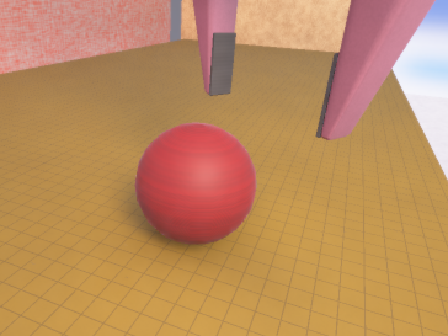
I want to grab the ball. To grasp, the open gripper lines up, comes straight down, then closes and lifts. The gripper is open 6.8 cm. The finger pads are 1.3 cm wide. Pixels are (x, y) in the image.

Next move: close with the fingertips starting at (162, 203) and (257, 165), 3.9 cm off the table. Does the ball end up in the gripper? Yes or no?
Yes
